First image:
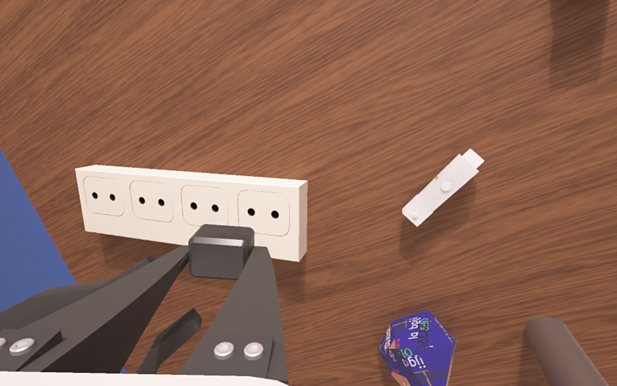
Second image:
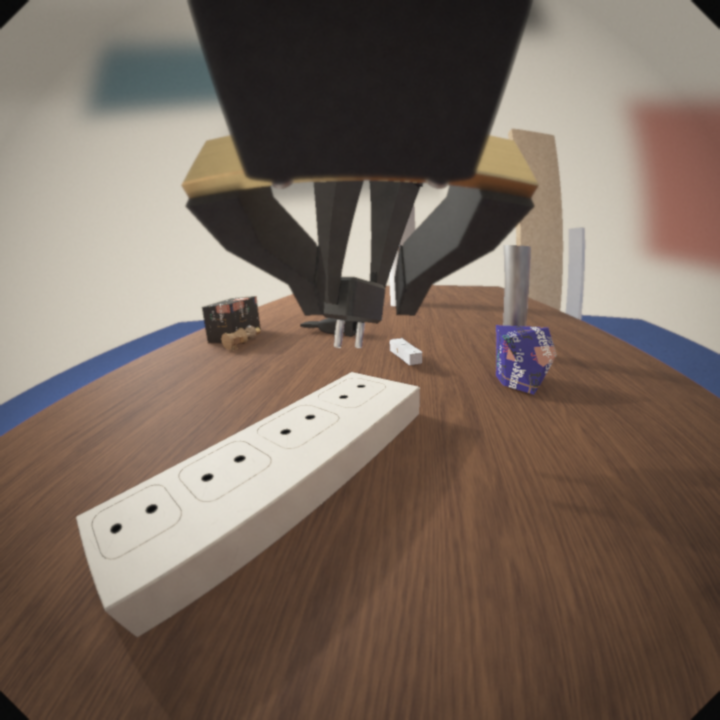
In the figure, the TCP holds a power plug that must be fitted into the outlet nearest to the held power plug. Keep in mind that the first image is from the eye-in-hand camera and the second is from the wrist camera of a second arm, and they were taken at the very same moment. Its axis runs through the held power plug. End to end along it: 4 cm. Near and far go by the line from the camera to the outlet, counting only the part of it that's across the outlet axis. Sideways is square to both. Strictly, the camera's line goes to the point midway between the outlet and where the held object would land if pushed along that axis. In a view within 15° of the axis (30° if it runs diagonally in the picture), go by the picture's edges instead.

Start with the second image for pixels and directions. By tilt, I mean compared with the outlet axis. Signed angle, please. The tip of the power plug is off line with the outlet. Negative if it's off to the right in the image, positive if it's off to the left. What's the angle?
11°
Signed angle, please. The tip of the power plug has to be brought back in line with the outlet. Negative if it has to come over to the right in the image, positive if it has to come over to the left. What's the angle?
-11°
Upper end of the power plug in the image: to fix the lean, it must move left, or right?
left
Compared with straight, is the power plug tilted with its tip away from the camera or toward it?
It's tilted with its tip toward the camera.
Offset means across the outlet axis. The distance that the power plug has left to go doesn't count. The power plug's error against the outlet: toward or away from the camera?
Toward
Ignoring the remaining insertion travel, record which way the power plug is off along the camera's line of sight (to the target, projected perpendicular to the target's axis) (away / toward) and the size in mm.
Toward, 7.2 mm
